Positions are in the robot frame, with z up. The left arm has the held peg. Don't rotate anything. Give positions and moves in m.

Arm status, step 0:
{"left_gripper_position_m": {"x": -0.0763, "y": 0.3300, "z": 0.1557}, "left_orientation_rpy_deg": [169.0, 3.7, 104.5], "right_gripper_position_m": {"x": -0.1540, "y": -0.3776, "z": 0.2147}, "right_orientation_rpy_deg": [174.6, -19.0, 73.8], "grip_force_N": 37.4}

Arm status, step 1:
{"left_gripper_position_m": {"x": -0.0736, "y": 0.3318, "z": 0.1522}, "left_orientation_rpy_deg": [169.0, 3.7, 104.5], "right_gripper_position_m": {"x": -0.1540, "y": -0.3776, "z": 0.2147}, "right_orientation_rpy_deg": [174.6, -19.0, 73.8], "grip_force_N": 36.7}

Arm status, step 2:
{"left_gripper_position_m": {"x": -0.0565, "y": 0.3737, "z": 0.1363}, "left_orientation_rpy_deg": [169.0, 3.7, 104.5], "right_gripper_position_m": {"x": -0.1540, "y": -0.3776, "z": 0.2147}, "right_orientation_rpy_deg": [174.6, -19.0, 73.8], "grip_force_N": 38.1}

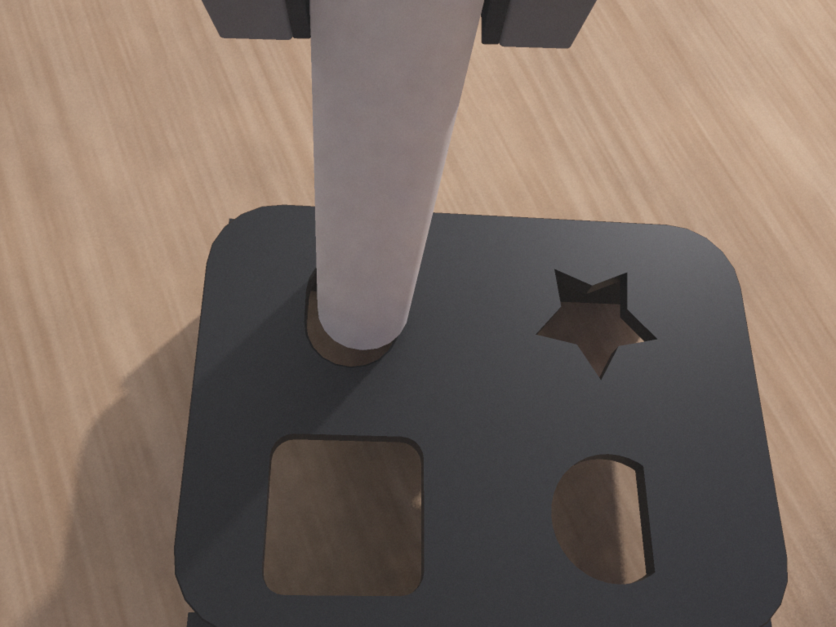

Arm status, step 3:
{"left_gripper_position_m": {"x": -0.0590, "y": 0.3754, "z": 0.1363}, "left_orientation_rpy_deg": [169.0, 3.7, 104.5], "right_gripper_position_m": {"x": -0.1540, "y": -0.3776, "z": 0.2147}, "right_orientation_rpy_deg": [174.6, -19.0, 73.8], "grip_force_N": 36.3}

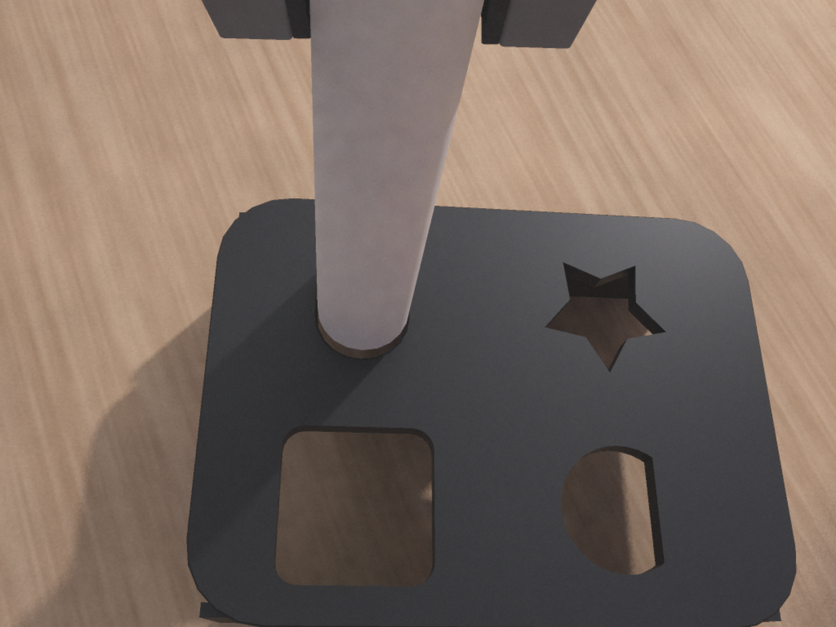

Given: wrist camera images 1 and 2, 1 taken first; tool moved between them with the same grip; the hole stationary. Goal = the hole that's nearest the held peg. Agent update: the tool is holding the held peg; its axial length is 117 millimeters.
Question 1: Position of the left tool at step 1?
{"x": -0.0736, "y": 0.3318, "z": 0.1522}
